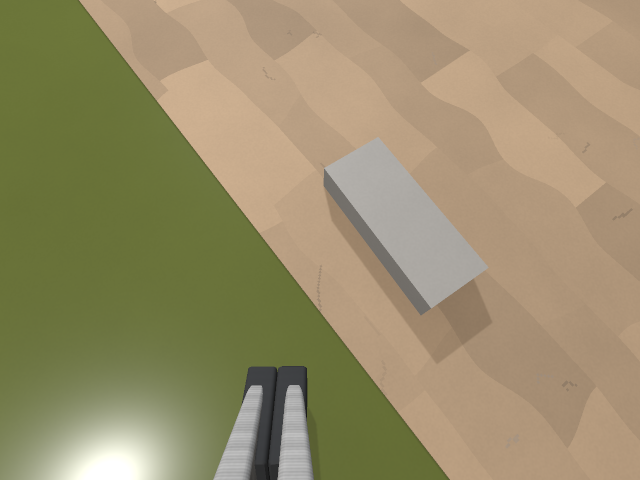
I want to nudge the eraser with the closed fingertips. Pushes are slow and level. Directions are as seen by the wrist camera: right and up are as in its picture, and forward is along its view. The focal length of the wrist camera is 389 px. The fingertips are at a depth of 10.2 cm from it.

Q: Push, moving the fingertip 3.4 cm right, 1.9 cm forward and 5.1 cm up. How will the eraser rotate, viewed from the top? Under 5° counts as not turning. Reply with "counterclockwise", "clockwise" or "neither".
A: clockwise

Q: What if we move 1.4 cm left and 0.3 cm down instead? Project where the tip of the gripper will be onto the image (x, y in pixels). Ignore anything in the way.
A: (225, 389)
